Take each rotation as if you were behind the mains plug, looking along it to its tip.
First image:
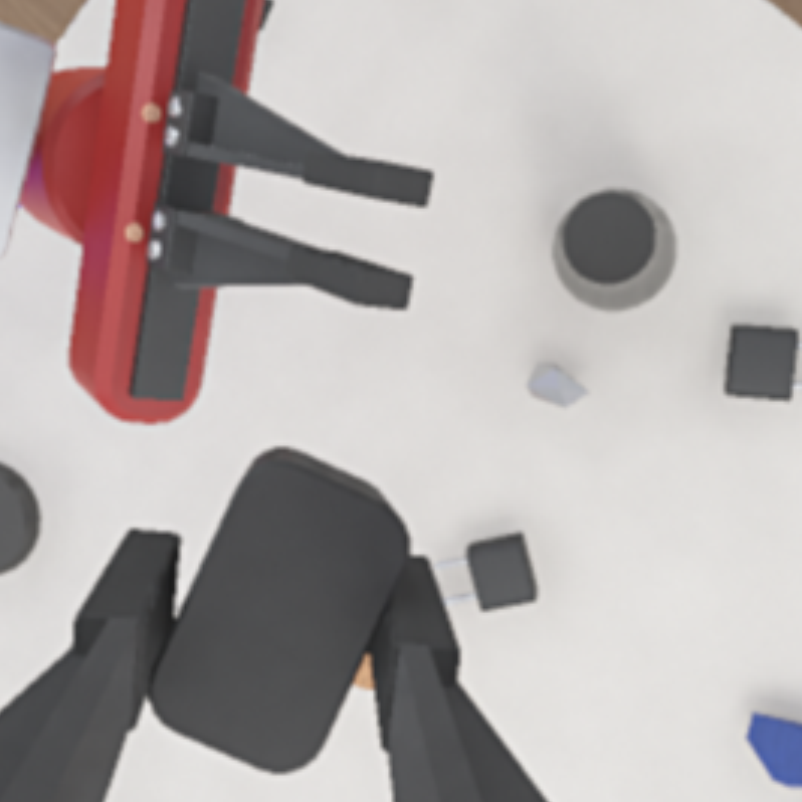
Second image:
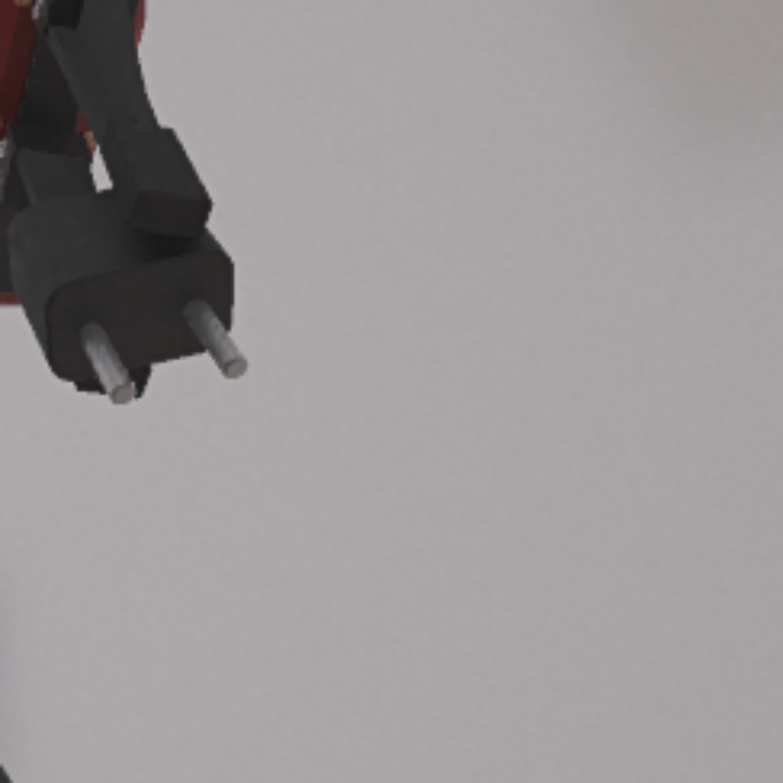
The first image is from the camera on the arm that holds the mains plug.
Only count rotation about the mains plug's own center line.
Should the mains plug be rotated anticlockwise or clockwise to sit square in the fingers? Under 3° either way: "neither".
Anticlockwise
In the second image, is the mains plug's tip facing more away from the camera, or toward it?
Toward
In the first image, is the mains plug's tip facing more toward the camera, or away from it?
Away
